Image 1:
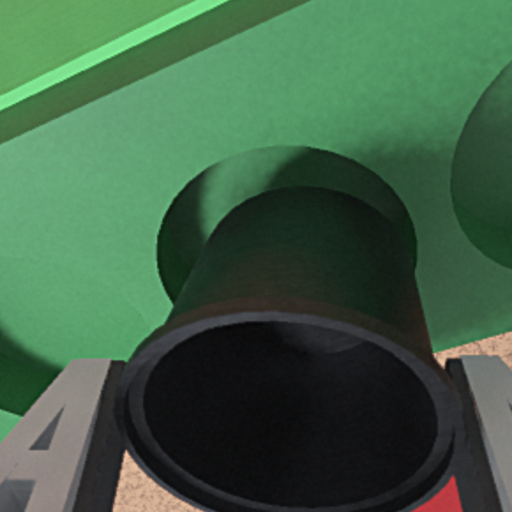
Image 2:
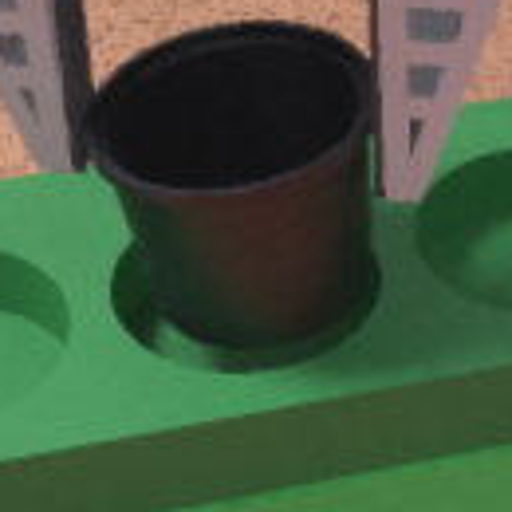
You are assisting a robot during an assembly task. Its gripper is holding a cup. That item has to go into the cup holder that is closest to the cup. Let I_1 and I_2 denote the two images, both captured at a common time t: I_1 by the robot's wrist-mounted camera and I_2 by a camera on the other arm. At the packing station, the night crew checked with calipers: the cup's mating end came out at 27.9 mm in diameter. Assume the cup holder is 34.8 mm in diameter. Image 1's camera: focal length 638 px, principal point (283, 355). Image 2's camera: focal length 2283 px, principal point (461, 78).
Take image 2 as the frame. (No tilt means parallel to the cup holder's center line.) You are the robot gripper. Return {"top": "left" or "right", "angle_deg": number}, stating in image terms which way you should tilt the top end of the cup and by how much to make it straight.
{"top": "right", "angle_deg": 6}
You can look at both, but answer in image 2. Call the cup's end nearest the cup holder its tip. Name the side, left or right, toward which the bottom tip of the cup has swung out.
right
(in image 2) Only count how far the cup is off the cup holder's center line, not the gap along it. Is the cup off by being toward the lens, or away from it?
Toward the lens, 1.4 mm.
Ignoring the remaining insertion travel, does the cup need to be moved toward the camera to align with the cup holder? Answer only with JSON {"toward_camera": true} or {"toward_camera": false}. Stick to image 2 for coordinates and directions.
{"toward_camera": false}
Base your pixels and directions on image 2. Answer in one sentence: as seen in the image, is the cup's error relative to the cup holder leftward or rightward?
Its error is rightward.
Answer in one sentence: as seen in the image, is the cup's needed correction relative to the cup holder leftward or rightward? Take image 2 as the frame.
Its needed correction is leftward.
